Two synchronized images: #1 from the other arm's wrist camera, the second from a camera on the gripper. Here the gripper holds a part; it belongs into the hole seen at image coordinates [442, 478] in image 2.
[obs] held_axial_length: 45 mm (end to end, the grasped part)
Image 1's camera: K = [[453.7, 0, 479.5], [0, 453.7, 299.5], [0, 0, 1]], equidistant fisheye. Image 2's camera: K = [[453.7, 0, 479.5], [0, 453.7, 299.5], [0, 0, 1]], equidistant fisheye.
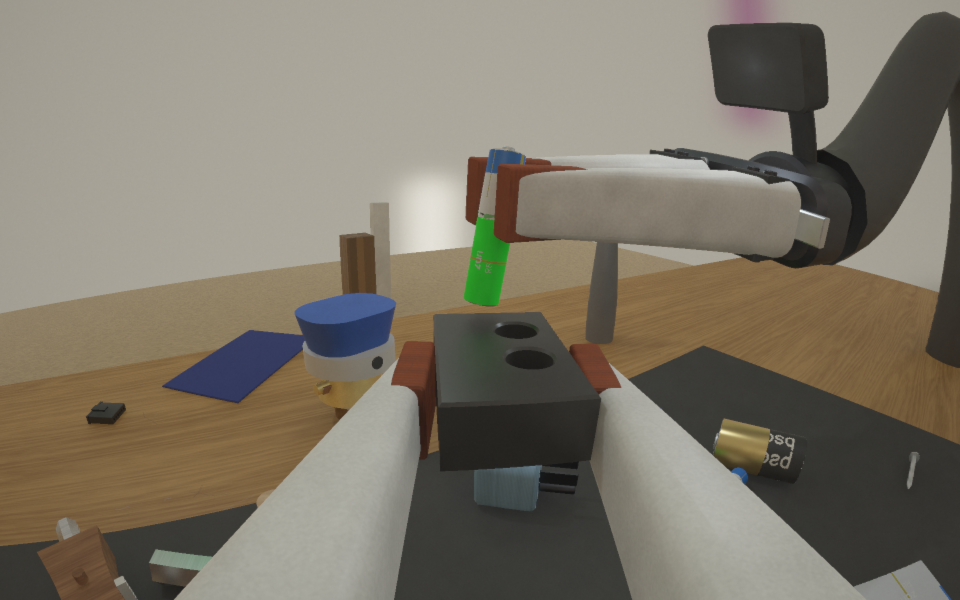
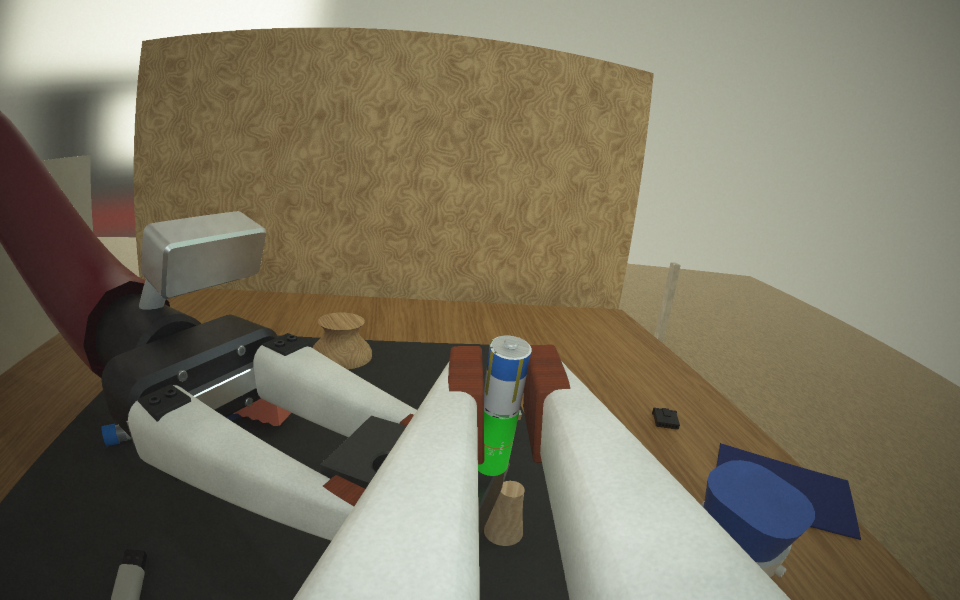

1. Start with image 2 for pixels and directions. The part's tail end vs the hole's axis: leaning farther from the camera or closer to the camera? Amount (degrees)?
10 degrees closer
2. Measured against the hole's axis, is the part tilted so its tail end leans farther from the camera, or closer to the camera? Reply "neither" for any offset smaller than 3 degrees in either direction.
Closer
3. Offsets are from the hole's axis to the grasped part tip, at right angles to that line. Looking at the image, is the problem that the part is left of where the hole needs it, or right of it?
It's right of it.
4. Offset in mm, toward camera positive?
-4.4 mm
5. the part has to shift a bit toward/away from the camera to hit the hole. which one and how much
toward, 4.4 mm
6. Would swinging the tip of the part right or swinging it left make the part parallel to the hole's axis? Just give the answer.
Right
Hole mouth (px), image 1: [515, 329]
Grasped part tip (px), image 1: [480, 301]
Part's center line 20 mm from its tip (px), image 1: [493, 234]
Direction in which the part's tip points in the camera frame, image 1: [-0.17, 0.96, 0.21]
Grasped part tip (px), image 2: [490, 463]
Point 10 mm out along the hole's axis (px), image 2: [443, 453]
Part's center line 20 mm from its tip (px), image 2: [499, 416]
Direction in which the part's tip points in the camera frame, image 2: [-0.10, 0.88, 0.47]
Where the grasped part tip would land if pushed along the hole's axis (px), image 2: [489, 473]
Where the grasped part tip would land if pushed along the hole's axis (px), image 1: [480, 314]
